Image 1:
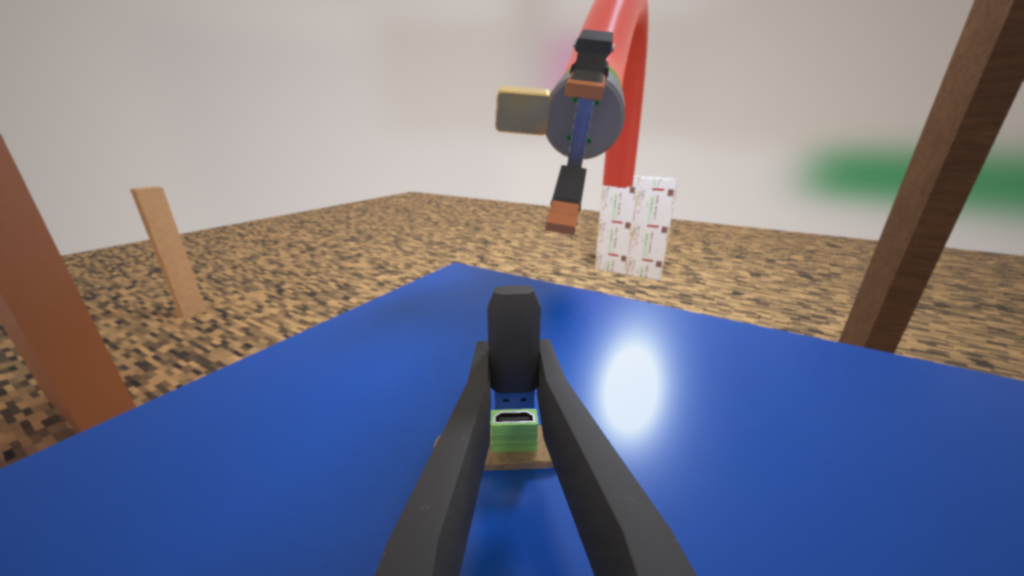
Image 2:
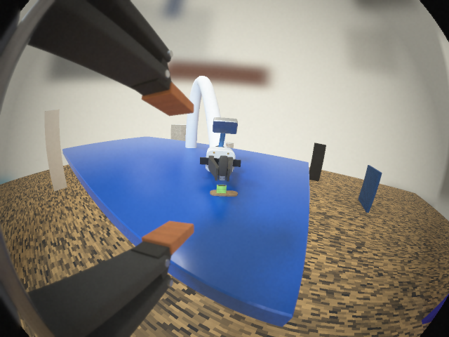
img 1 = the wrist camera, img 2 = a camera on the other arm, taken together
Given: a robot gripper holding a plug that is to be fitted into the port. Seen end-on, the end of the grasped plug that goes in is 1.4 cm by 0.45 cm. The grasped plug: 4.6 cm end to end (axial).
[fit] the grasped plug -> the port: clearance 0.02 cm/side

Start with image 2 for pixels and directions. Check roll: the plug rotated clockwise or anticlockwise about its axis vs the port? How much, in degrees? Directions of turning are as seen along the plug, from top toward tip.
0.0 degrees
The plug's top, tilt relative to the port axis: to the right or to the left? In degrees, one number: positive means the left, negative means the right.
-0.5
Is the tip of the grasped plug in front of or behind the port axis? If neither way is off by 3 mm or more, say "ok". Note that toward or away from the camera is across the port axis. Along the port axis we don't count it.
Behind
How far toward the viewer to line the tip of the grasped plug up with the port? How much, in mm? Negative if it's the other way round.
4.3
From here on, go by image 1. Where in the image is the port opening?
[514, 416]
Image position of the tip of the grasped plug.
[514, 405]
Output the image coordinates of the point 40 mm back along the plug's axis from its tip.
[513, 306]
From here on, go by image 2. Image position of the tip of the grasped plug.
[222, 180]
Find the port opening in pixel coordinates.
[221, 185]
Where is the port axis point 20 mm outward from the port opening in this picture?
[222, 175]
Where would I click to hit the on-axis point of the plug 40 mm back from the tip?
[223, 159]
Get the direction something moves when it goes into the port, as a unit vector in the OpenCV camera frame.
[-0.08, 0.96, 0.28]
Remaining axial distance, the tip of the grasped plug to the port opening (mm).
9.3 mm
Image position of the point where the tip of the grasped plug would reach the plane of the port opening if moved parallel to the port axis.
[221, 184]
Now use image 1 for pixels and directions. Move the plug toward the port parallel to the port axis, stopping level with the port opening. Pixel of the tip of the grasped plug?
[514, 425]
